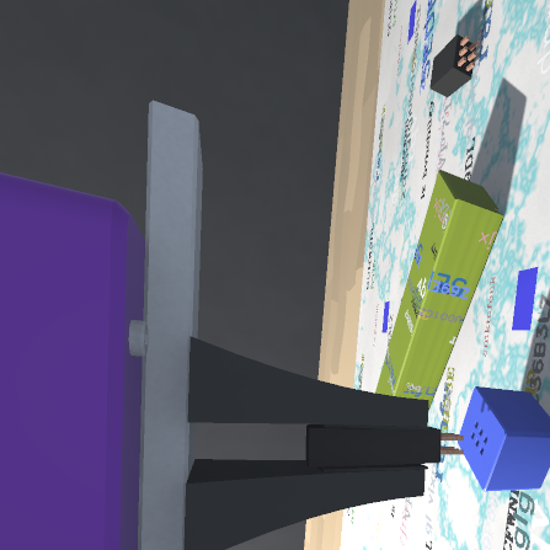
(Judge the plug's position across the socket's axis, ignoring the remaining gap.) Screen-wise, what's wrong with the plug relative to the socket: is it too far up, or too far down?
It's too far down on the screen.

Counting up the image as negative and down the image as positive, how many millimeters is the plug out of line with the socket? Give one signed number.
+2 mm

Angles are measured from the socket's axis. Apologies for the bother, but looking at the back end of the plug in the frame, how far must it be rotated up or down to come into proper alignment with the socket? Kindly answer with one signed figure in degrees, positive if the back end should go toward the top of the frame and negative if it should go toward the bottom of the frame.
+1.9°

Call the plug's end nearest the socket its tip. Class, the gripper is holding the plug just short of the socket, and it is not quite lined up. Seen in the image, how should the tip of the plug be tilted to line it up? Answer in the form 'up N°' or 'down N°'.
down 1.9°

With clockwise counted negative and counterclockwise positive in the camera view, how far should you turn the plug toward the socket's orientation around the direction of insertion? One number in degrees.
-29.8°

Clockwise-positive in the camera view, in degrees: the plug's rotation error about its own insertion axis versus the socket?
-29.8°

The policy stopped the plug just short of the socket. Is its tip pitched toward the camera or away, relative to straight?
Its tip is pitched toward the camera.

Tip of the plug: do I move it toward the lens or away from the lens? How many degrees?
Away from the lens, 5.0°

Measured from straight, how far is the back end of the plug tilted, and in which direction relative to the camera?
5.0°, away from the camera
